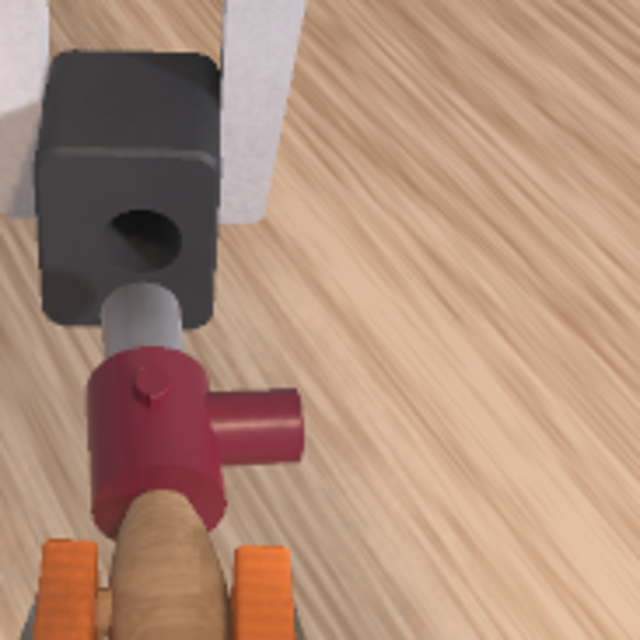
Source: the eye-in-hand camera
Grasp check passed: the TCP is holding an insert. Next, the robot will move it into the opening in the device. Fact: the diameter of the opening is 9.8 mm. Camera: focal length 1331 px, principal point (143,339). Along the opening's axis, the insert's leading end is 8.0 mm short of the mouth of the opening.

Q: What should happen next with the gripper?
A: Tilt the insert's back end 6° left, pivoting on its tip. Shift the insert 4 mm to the near side. Then slide it straight in.
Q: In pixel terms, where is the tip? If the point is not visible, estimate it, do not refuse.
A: (139,310)
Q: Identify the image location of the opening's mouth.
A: (141,241)
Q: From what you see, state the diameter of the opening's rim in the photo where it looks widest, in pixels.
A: 81 px
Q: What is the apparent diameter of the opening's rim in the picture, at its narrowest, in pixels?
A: 62 px
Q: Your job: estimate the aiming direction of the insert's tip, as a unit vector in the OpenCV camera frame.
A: [-0.07, -0.70, 0.71]
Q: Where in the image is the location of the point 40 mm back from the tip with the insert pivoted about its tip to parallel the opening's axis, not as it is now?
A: (124,589)
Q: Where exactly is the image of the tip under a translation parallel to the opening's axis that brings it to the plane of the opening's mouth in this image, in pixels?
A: (142,266)
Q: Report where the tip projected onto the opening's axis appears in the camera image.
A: (139,285)
